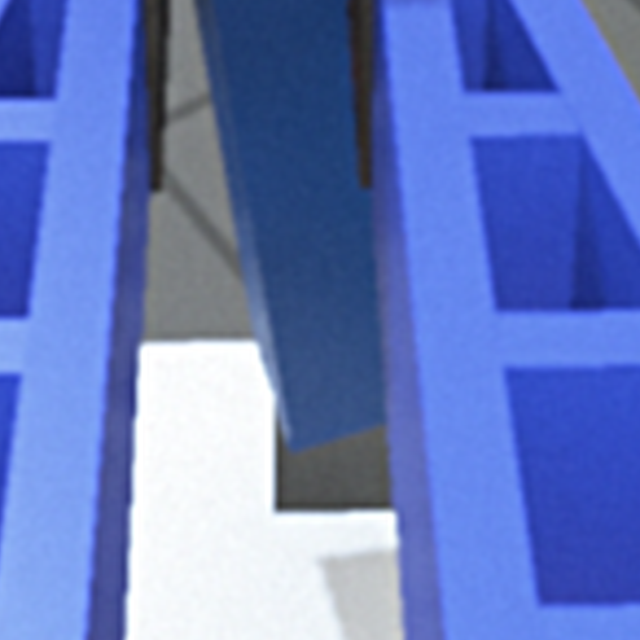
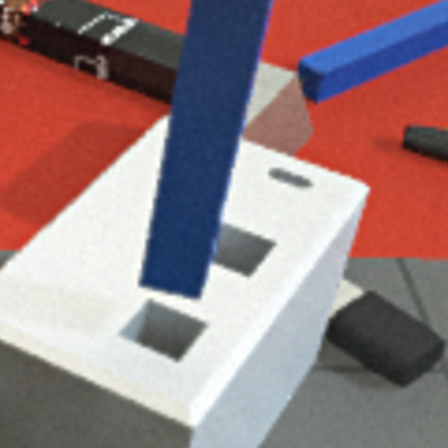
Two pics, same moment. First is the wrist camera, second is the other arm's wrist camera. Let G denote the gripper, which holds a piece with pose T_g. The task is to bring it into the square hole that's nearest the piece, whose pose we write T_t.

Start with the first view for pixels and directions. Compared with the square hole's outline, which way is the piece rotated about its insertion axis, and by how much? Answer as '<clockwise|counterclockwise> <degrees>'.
counterclockwise 16
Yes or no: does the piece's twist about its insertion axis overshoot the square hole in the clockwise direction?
No
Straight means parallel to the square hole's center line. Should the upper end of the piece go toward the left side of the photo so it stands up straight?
No
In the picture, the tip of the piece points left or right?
right
